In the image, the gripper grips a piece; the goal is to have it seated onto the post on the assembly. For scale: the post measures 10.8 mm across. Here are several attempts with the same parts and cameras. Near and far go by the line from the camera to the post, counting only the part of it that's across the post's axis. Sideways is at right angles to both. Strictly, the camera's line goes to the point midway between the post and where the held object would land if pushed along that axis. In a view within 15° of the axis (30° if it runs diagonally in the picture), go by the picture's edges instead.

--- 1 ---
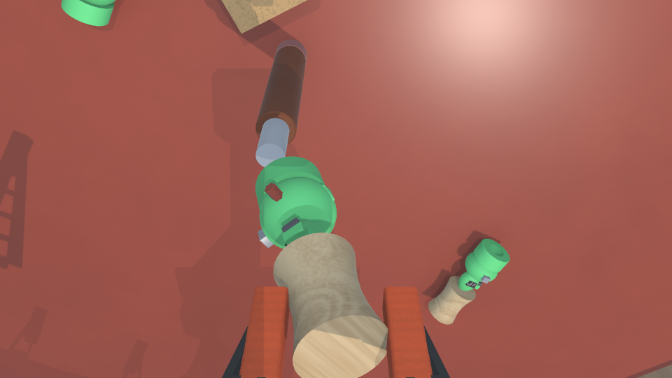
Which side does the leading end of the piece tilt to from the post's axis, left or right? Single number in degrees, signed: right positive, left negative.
-13.9
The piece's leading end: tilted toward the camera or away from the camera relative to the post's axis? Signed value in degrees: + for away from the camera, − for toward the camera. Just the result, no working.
4.0
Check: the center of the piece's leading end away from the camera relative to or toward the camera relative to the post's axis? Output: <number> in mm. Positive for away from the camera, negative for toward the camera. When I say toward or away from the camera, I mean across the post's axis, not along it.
-4.8
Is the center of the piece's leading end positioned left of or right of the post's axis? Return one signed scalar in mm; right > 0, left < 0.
7.9
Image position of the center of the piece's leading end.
[288, 185]
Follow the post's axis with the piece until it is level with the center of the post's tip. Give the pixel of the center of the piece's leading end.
[293, 149]

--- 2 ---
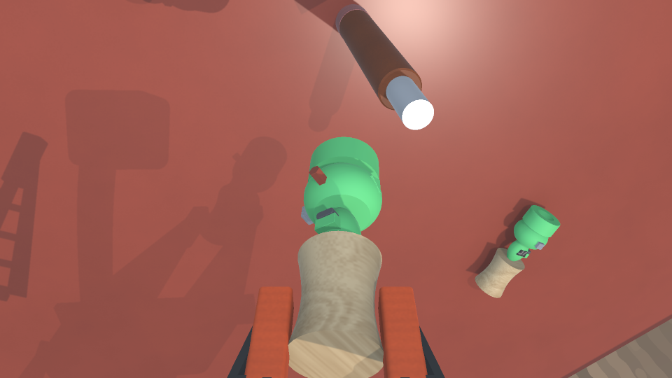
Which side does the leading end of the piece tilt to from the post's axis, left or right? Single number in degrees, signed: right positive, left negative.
14.5
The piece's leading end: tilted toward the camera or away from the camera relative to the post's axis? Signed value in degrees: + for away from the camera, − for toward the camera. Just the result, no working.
-0.9
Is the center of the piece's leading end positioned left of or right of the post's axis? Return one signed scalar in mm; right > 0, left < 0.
-28.2
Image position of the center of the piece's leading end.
[344, 164]
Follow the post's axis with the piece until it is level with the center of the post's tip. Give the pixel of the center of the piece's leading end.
[340, 152]

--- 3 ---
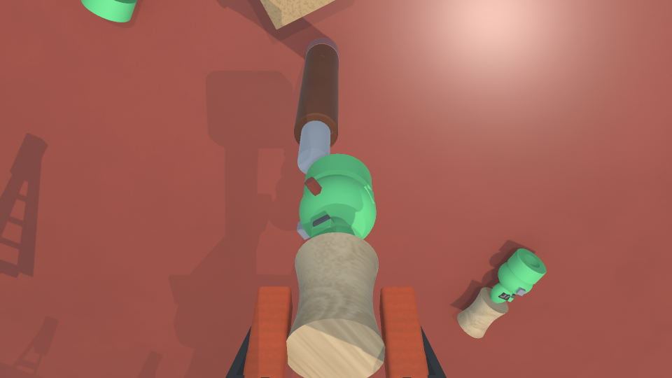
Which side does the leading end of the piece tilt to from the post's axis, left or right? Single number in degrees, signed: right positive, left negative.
0.5
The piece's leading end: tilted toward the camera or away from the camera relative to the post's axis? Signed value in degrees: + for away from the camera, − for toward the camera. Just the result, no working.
0.4
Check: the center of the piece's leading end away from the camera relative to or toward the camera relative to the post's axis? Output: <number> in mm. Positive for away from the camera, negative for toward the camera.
3.2
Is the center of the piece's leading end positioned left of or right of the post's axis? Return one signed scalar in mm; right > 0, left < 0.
8.5
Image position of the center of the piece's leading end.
[338, 182]
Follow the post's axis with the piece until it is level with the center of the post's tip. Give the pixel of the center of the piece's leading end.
[338, 171]

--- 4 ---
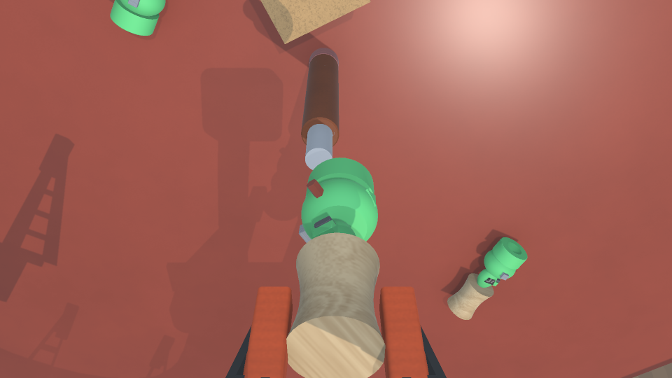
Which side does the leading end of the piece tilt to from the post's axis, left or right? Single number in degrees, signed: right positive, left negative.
1.5
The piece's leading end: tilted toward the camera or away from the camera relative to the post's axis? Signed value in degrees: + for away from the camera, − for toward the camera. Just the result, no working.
2.5
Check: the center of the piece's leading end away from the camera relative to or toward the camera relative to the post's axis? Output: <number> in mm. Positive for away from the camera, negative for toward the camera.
-10.2
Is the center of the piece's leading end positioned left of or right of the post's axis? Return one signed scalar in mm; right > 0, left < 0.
8.1
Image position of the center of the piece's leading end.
[340, 186]
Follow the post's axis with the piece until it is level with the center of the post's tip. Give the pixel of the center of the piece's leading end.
[339, 137]

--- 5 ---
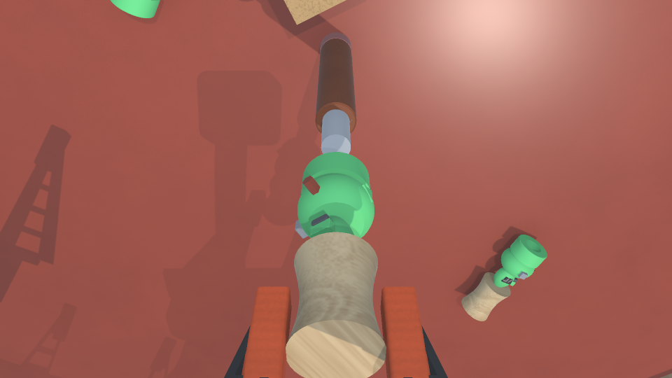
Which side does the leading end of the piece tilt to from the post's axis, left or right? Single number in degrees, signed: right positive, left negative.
0.0
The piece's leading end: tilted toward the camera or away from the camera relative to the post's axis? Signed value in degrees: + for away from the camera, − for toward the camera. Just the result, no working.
0.0
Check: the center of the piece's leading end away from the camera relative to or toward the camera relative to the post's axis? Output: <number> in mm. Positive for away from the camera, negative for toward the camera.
0.0
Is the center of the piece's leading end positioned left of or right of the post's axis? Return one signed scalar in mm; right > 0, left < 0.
0.0
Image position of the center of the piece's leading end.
[335, 180]
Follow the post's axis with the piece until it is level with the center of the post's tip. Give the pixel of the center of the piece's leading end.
[335, 147]

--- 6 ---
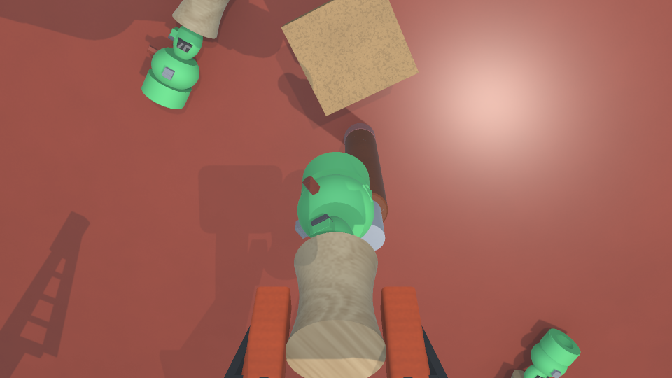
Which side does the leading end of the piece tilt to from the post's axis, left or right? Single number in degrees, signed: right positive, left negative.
-0.1
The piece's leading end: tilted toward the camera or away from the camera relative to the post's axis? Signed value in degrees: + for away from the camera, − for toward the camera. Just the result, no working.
-9.7
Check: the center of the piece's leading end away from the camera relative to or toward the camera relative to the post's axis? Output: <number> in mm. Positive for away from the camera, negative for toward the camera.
-23.9
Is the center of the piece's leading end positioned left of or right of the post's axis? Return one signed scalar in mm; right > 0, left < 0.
-10.6
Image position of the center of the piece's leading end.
[335, 180]
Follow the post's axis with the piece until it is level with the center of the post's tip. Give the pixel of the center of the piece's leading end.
[336, 177]

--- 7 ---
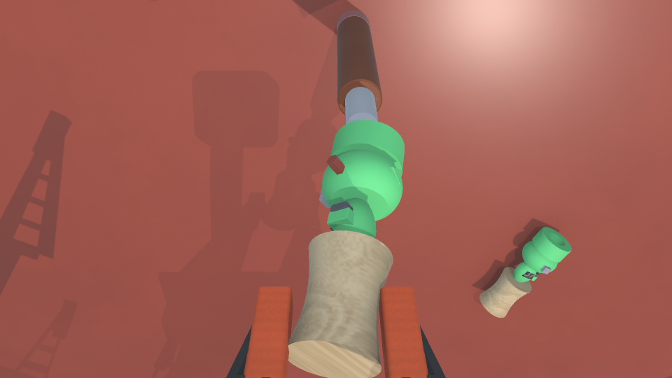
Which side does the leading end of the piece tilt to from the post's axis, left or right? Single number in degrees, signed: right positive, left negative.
11.2
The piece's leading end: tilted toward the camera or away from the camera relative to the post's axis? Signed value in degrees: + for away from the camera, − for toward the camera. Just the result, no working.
-14.4
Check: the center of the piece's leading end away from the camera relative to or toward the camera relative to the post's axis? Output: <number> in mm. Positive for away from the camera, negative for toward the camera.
-0.6
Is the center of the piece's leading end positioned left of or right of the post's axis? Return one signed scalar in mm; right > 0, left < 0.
1.6
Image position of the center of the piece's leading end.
[369, 145]
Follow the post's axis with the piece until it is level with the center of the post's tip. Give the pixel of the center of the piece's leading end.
[366, 125]

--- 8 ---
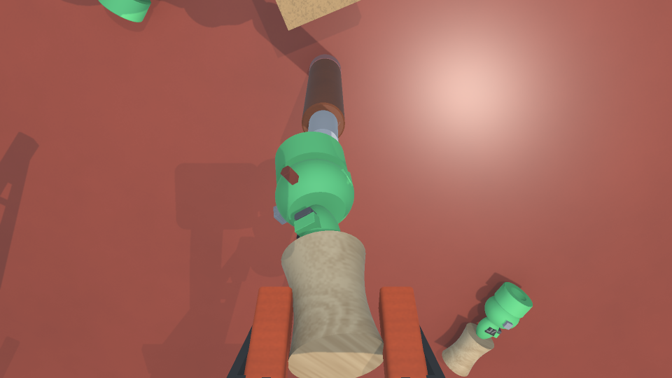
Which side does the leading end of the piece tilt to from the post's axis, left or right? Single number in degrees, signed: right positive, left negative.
-8.2
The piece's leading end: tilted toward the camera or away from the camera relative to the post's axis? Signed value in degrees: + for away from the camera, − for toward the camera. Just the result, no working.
-17.5
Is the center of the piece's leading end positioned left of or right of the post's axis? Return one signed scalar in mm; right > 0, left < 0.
-3.9
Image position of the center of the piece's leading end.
[309, 158]
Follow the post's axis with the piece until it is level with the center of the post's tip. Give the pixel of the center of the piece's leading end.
[311, 143]
